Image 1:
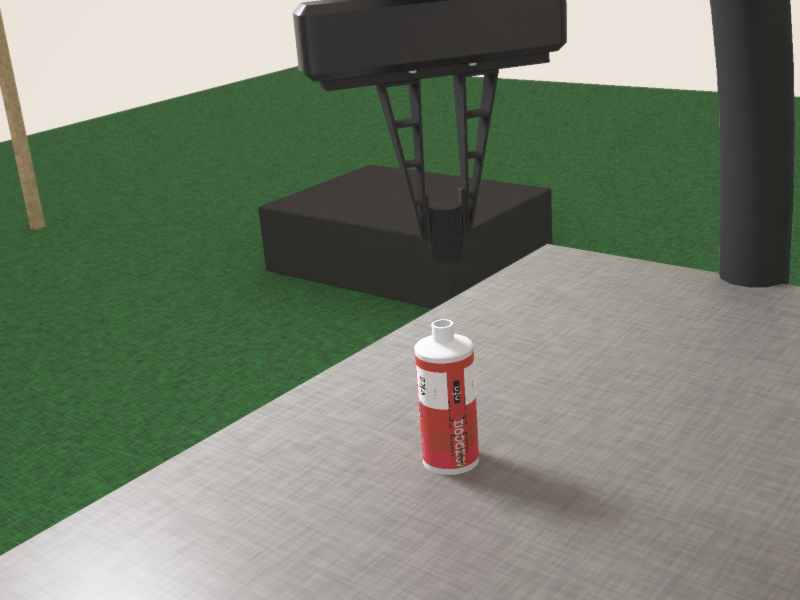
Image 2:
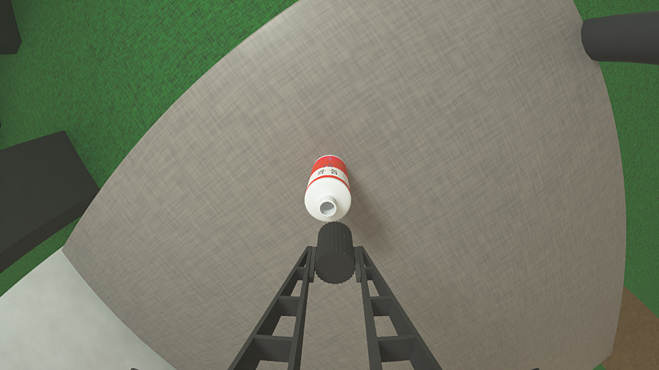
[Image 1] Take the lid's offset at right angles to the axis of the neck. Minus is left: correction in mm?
-5.1 mm
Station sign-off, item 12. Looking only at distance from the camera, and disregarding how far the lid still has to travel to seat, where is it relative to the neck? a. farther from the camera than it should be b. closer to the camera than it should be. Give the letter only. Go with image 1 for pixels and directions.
a
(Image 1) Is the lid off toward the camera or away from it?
away
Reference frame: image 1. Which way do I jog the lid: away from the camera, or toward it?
toward
